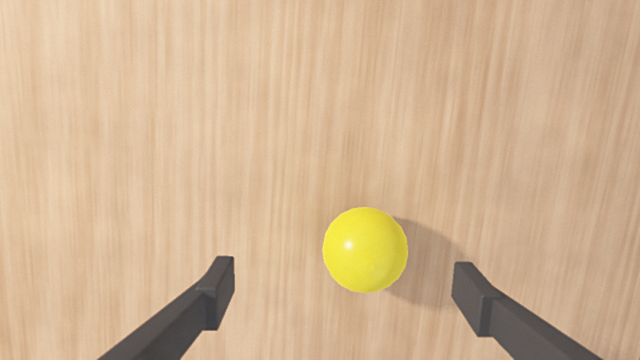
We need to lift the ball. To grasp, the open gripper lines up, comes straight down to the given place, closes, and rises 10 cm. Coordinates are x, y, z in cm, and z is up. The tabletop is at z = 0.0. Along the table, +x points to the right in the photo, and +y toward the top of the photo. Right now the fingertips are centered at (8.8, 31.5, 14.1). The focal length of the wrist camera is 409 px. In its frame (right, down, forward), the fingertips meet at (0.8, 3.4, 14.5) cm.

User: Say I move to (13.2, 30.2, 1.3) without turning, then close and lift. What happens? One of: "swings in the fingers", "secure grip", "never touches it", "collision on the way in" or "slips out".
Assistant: collision on the way in
